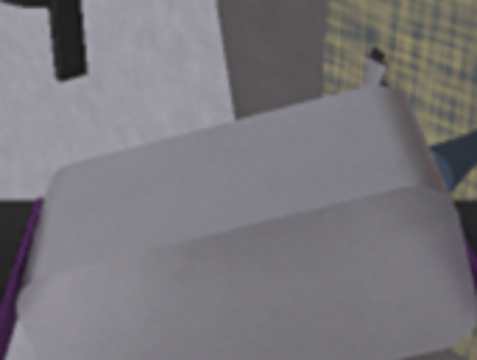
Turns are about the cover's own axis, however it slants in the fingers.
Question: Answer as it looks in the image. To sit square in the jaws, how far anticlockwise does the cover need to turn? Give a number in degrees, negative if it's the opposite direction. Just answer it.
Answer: -16
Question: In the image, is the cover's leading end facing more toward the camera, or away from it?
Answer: Away
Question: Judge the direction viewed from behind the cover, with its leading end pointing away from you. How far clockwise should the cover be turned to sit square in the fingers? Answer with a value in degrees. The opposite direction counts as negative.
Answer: 16
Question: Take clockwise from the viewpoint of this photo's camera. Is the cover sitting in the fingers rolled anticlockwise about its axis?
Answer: Yes
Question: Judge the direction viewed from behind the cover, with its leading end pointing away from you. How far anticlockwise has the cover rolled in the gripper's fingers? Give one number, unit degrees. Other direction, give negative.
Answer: 16
